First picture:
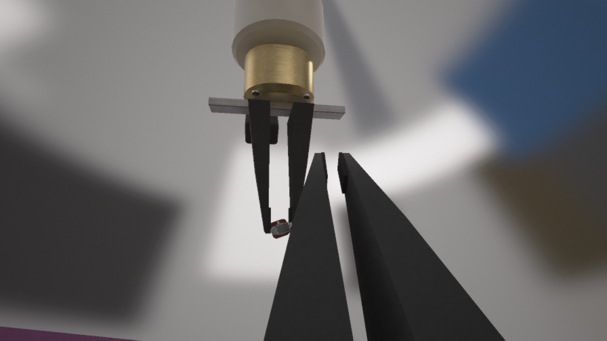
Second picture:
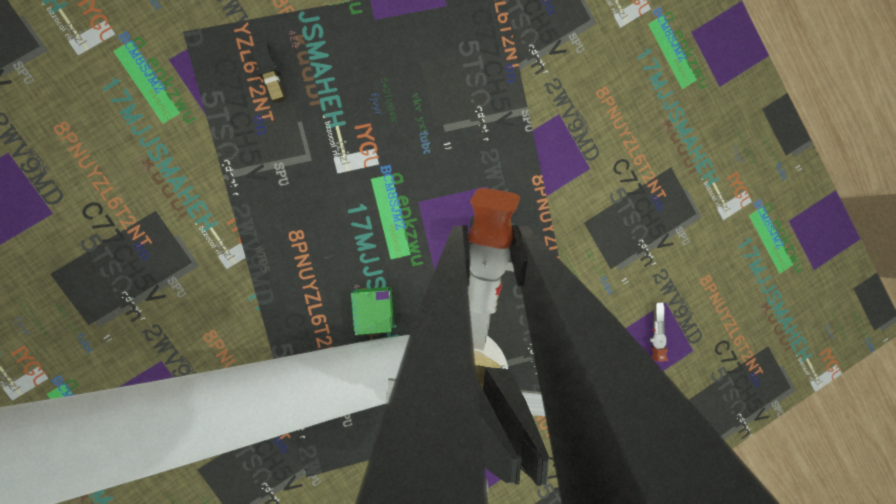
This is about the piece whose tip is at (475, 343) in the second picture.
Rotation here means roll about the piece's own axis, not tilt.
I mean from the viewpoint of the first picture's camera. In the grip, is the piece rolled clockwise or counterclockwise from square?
counterclockwise
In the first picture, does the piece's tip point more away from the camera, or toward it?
toward
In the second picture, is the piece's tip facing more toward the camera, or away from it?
away
